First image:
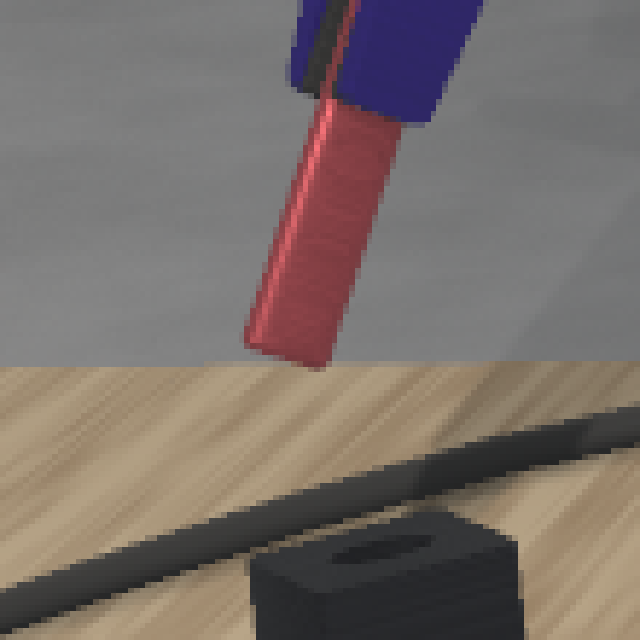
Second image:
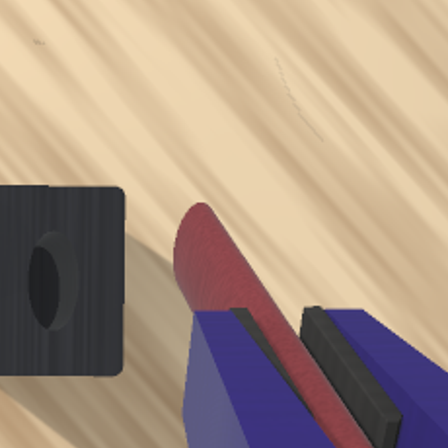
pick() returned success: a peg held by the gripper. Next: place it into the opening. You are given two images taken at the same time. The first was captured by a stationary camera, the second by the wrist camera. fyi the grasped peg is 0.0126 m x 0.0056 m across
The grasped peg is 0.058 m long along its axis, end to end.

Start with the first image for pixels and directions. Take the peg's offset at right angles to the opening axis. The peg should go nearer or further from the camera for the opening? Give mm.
Nearer, 12.4 mm.
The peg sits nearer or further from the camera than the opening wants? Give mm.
Further, 12.4 mm.
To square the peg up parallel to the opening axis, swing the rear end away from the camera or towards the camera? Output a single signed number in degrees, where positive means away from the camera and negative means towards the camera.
-15
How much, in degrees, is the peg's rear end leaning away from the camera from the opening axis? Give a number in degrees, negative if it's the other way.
15
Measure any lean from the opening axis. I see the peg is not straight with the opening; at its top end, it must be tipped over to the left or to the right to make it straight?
It must be tipped to the left.
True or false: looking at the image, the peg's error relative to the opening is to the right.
False
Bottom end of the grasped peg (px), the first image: [282, 359]
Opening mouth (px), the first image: [381, 549]
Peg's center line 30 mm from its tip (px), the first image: [357, 127]
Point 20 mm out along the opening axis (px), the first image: [364, 389]
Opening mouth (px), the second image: [53, 280]
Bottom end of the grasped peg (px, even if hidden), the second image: [194, 246]
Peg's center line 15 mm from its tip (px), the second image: [223, 296]
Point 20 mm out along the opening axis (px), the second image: [71, 270]
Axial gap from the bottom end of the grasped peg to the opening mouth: 21.5 mm
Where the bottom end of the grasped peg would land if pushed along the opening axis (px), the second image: [159, 260]
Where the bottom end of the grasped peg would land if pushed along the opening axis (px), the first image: [300, 529]
